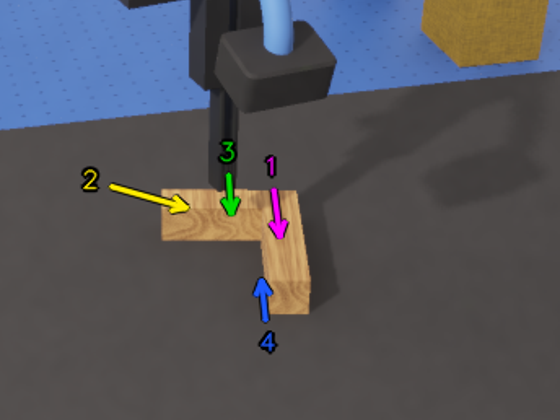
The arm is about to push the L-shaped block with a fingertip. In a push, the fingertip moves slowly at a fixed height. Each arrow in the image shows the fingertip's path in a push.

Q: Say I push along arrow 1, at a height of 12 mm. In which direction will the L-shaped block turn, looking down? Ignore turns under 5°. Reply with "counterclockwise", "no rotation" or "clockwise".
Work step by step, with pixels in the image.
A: The push goes from (273, 190) to (279, 235).
In the image, it goes mostly down.
The center of mass is at (255, 235).
The push's line passes right of the center of mass.
Pushing down, right of the center of mass, turns it clockwise.
Answer: clockwise
